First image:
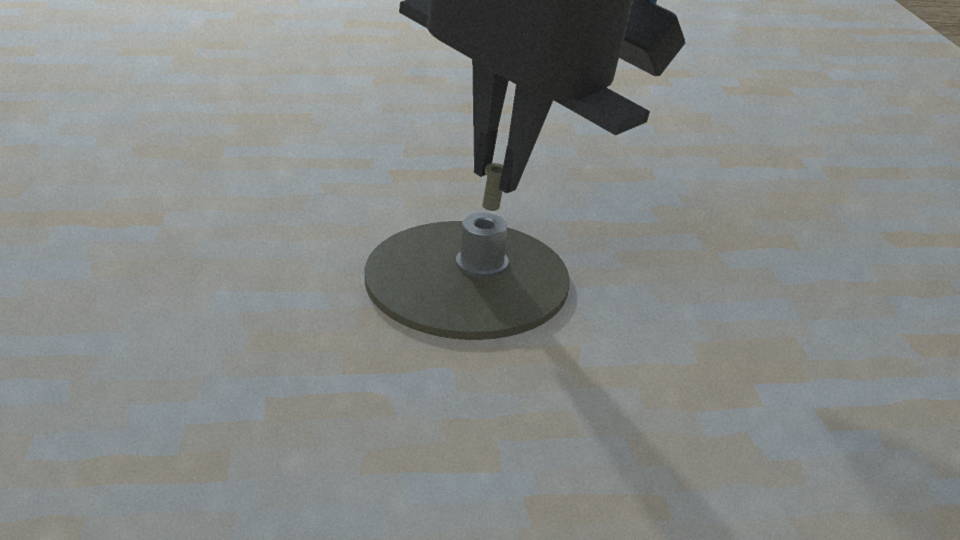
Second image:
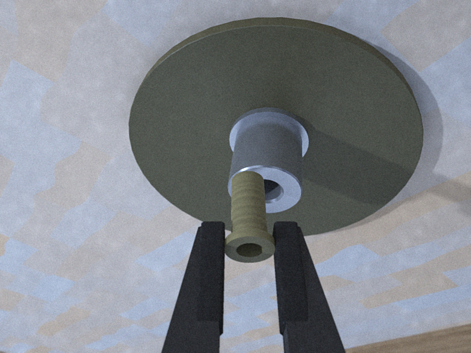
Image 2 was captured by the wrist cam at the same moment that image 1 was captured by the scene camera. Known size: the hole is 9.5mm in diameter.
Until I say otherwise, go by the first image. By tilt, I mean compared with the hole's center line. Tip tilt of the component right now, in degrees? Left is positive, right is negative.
+5°
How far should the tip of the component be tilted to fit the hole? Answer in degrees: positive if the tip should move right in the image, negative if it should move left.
+5°
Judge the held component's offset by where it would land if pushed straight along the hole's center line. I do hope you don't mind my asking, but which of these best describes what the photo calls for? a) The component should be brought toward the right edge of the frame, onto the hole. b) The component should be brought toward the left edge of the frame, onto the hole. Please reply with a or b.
b
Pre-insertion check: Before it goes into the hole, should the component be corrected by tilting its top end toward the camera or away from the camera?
Its top end should be tilted 4° away from the camera.
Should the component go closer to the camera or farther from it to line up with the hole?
Closer
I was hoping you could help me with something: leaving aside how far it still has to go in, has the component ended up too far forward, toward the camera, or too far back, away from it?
back
